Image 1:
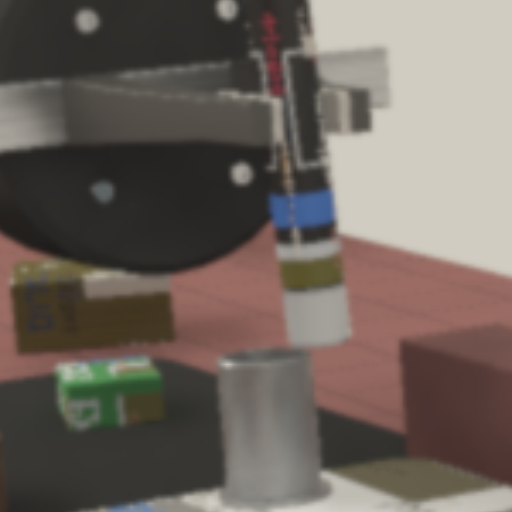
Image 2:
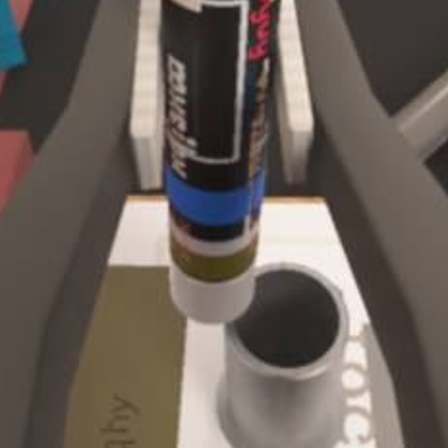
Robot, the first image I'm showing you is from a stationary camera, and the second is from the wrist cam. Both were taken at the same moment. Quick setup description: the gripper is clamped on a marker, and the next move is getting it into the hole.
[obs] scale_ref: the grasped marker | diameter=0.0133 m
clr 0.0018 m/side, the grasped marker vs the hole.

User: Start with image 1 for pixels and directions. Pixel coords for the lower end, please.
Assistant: (320, 342)

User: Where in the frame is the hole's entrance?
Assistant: (263, 355)

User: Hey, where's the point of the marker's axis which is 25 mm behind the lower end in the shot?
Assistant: (306, 227)

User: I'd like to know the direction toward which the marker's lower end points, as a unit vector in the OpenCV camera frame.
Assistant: [0.08, 0.97, 0.23]

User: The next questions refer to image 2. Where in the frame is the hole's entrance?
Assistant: (286, 316)

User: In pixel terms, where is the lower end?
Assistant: (212, 289)

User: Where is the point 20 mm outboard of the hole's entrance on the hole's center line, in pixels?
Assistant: (290, 242)

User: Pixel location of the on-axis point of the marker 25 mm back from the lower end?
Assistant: (215, 190)

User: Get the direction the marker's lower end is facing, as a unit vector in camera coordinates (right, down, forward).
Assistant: [-0.03, 0.75, 0.66]

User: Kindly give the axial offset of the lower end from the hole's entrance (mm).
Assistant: 1.7

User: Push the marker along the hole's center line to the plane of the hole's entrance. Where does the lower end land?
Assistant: (212, 295)

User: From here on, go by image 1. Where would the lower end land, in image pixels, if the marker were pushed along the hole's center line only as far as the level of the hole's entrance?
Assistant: (321, 349)

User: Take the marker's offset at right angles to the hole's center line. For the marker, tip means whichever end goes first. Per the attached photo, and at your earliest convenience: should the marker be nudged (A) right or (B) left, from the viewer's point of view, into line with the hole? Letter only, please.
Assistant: B

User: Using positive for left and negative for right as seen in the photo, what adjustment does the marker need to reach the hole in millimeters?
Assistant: +12.1 mm

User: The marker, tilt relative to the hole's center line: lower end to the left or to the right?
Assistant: right

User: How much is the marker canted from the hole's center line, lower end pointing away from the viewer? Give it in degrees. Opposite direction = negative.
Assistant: 1

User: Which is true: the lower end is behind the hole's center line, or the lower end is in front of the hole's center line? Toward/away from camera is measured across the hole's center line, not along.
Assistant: behind

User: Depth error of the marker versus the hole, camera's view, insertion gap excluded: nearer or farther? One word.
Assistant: farther
